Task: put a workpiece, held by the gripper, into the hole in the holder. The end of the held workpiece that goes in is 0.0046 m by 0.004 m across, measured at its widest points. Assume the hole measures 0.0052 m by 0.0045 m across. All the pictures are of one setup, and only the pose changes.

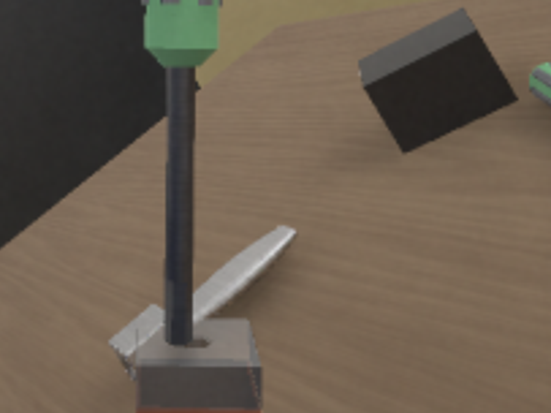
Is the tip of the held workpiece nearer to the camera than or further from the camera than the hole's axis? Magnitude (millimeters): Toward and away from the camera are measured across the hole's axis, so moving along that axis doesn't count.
nearer, 1.4 mm
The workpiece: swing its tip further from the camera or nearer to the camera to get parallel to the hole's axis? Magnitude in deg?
further, 5°
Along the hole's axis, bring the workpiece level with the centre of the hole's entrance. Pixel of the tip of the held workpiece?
(178, 344)

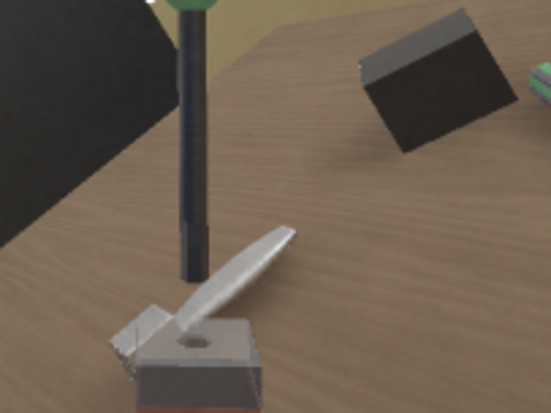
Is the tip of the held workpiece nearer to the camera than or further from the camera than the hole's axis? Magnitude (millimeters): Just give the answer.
0.0 mm
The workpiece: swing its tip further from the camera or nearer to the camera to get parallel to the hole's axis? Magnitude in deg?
0°
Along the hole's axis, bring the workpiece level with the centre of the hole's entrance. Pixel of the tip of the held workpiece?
(195, 341)

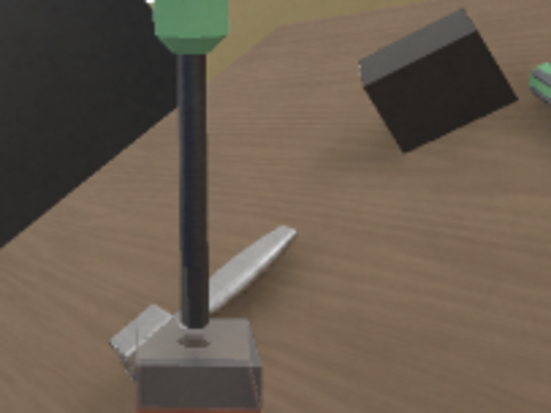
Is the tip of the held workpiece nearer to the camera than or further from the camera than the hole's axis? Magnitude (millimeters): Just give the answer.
nearer, 0.2 mm
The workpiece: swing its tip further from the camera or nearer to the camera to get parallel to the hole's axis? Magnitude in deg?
0°
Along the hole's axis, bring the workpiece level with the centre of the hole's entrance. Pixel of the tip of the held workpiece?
(195, 341)

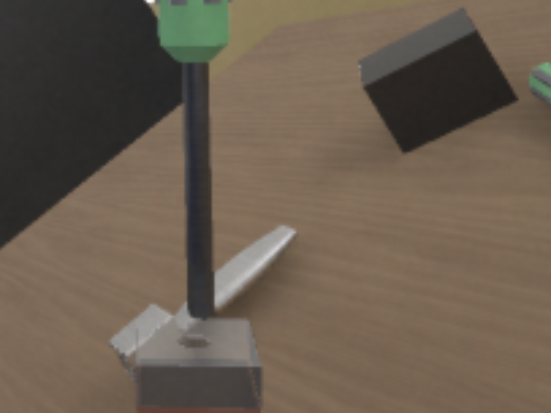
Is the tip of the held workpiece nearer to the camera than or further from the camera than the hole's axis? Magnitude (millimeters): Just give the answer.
further, 10.1 mm
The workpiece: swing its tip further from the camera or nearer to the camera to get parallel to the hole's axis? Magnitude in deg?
0°
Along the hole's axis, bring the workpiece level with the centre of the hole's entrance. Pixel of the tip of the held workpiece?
(201, 317)

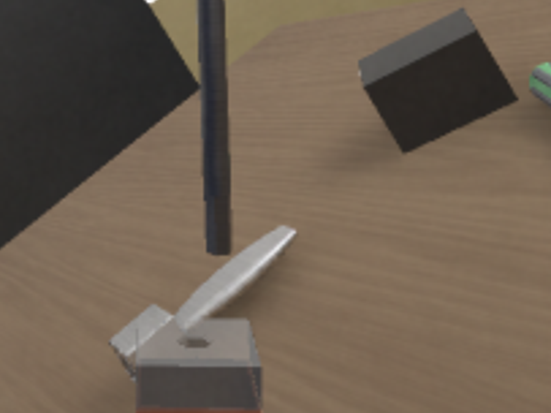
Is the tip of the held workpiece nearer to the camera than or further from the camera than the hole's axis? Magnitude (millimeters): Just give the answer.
further, 4.4 mm
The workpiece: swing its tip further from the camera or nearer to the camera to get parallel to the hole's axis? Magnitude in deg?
nearer, 2°
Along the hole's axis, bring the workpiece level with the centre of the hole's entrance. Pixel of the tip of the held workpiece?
(220, 331)
